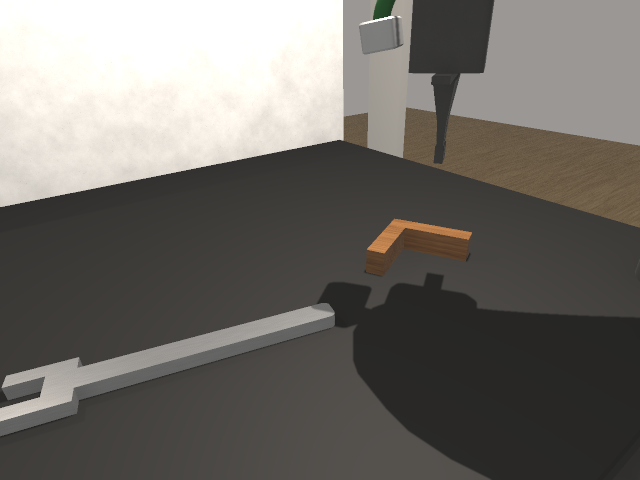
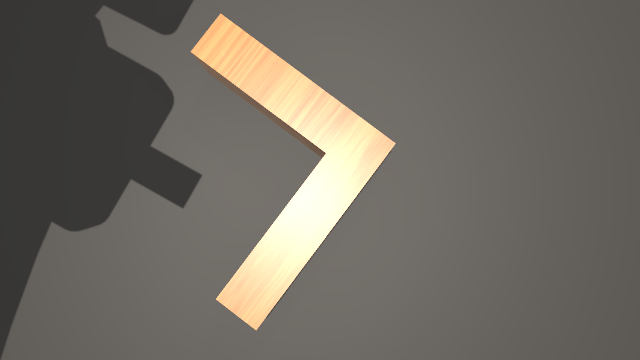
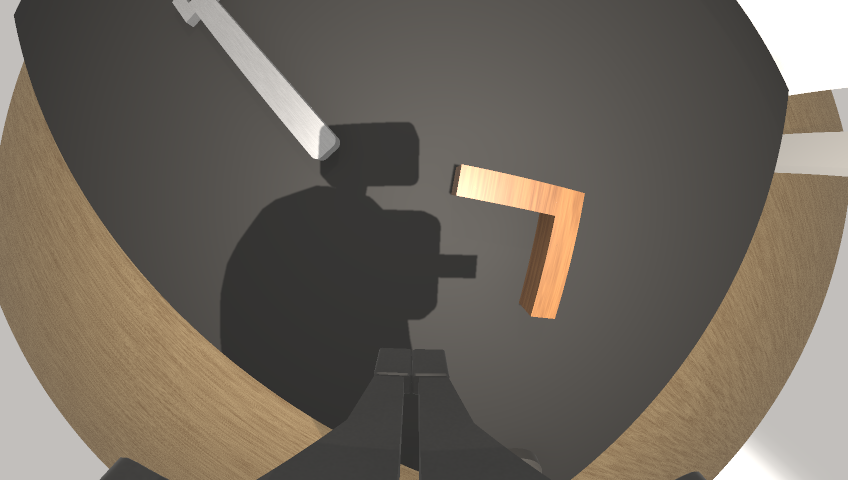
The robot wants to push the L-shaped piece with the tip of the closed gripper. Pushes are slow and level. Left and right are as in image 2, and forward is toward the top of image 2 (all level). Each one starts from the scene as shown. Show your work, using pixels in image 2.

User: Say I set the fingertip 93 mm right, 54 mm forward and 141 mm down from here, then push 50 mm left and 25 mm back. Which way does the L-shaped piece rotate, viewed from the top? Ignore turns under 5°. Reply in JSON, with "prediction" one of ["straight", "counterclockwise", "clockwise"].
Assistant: Center of mass: [294, 164]
Path: [296, 24] to [194, 73]
Looking along the push, its line passes 63 mm right of the center of mass.
Pushing on the right turns it counterclockwise.
Answer: {"prediction": "counterclockwise"}

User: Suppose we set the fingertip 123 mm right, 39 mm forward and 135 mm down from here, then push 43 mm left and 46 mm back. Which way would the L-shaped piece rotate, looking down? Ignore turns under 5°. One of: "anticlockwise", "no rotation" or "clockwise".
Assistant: Center of mass: [294, 164]
Path: [359, 51] to [269, 146]
Looking along the push, its line passes 15 mm right of the center of mass.
Pushing on the right turns it counterclockwise.
Answer: anticlockwise
